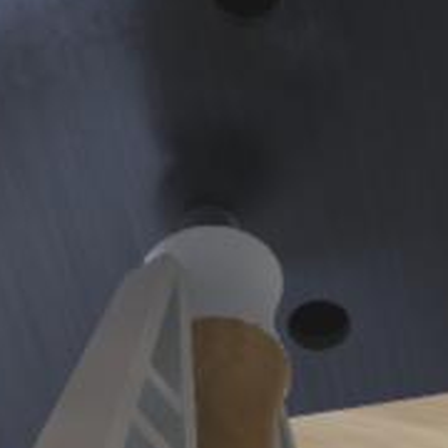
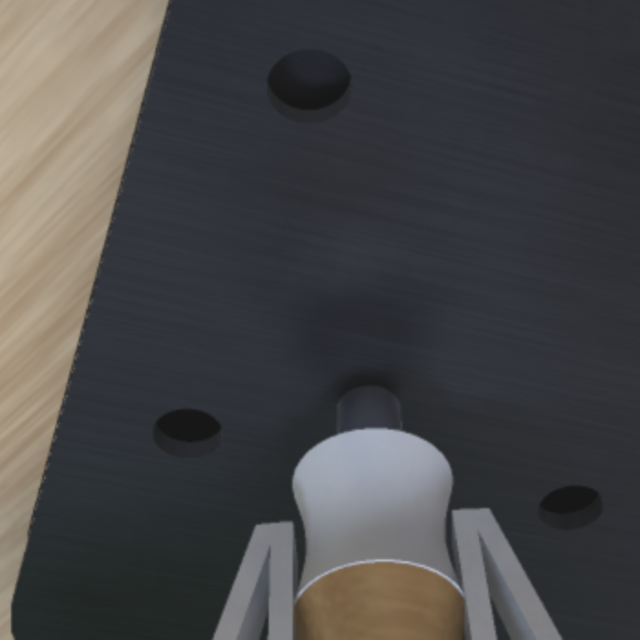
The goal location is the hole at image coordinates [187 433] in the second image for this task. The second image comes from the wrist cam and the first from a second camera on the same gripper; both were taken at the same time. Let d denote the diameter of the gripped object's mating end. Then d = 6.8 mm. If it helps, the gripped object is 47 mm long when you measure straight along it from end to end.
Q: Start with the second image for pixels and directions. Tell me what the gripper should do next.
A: Move the gripped object 19.3 mm left and 5.0 mm to the far side. Then push it straight in.
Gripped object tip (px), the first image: (208, 228)
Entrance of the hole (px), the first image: (319, 325)
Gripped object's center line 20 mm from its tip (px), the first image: (212, 345)
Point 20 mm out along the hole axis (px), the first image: (331, 446)
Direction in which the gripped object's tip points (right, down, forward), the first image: [-0.02, -0.46, 0.89]
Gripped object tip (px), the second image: (368, 407)
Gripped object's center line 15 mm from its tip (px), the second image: (374, 525)
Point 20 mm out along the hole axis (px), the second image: (171, 597)
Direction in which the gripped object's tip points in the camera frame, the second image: [-0.01, -0.53, 0.85]
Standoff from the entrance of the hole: 0.9 mm
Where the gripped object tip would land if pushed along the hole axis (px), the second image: (367, 401)
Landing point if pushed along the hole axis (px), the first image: (208, 223)
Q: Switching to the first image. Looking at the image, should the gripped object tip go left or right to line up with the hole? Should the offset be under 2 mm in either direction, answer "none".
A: Right
